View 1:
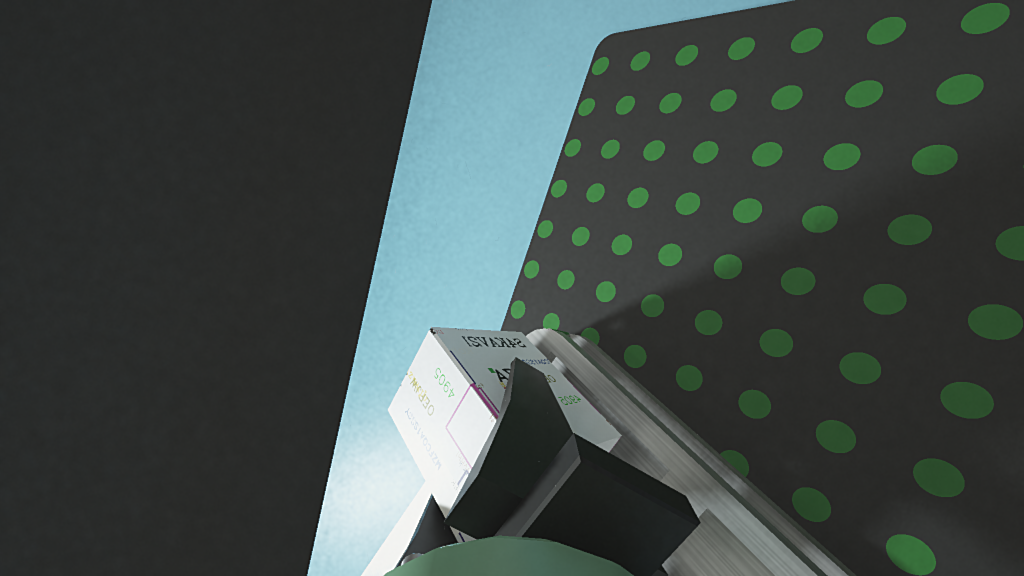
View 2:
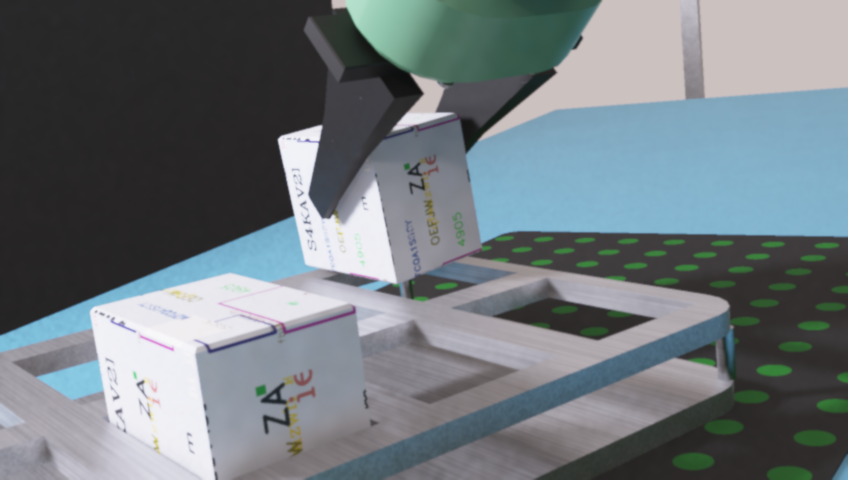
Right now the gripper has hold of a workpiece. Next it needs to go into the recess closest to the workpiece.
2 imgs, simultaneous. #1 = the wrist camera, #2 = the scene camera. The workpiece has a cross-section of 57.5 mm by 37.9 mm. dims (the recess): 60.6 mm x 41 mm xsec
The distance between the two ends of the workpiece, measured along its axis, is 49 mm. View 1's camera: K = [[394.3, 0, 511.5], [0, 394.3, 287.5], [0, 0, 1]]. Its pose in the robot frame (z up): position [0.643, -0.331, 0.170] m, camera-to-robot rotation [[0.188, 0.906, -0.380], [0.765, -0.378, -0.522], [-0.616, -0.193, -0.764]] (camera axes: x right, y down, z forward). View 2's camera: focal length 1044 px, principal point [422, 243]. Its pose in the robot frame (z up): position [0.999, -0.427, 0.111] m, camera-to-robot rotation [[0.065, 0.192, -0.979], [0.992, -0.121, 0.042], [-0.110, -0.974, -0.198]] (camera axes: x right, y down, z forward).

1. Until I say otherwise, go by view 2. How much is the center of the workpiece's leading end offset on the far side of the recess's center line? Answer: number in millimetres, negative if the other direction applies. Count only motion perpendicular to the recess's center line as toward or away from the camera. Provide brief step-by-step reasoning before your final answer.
View 2: leading end at [391, 259], recess at [416, 275]
View 1: leading end at [542, 414], recess at [572, 443]
Let g be the gap along the axis, d the offset away from view 2's camera, and s the offset to the right in view 2
s ≈ -7.9 mm
In view 2 it looks 7.0 mm out along the axis: 0.97 g + 0.23 d = 7.0
In view 1 it looks -12.8 mm across the axis (down is positive): -1.0 d + 0.03 s = -12.8
Solving: g = 4.2 mm, d = 12.6 mm
Answer: 12.6
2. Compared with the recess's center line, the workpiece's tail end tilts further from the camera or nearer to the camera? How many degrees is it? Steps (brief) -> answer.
If it were straight, the workpiece would be seen about 78° from end-on
It's seen about 75° from end-on
Its tail end leans 78 - 75 = 3° nearer to the camera, so its leading end points further from the camera
Answer: 3° nearer
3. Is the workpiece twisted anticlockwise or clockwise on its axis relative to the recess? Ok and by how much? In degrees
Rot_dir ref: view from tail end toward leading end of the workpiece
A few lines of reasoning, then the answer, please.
Across its leading end, its midline runs from [350, 274] to [430, 244]
Matched to the recess, that would run from [350, 274] to [430, 244]
So it's rolled about 0°
Answer: 0°
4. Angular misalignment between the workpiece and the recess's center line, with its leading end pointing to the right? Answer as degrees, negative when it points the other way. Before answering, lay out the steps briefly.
Leading end at [391, 259]
30 mm back along its center line: [375, 178]
If it were straight, that would be at [381, 176]
The difference has a component of 6.2 px to the left
At about 2.83 px/mm, that's 6.2 / 2.83 = 2.2 mm
Its tail end leans asin(2.2 / 30) = 4° that way, so its leading end points to the right
Answer: 4
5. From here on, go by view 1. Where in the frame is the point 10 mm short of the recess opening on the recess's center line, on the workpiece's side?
[558, 446]
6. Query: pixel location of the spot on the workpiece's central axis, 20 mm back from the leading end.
[509, 420]
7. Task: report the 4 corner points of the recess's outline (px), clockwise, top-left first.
[551, 351], [669, 470], [597, 553], [499, 423]
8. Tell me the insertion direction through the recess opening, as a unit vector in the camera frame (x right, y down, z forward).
[0.62, 0.19, 0.76]
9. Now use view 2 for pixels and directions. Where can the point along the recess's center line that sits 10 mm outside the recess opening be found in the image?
[412, 248]
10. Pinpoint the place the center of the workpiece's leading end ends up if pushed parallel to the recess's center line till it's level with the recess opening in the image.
[393, 270]
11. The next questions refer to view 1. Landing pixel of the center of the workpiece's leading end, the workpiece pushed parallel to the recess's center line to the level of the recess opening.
[548, 413]
